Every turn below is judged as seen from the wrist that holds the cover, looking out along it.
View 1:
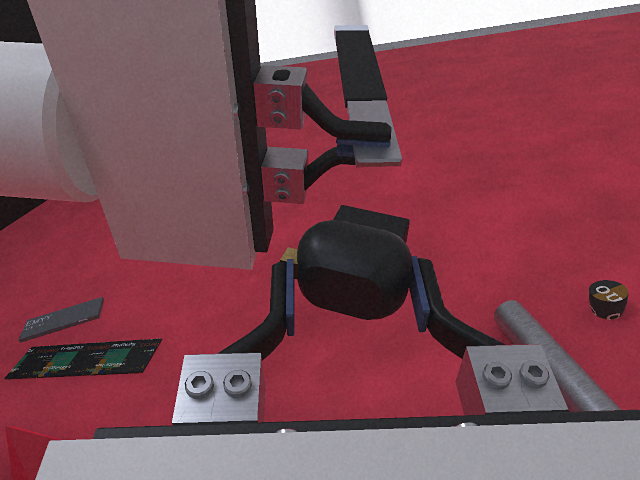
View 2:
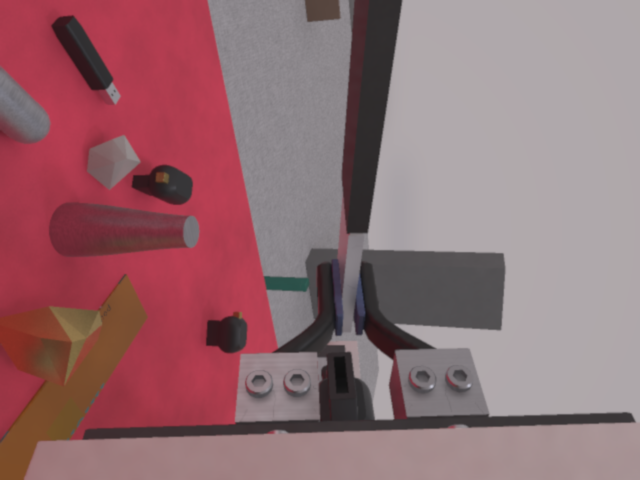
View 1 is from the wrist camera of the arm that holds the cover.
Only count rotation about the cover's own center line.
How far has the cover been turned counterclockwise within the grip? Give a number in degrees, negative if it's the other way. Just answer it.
-1
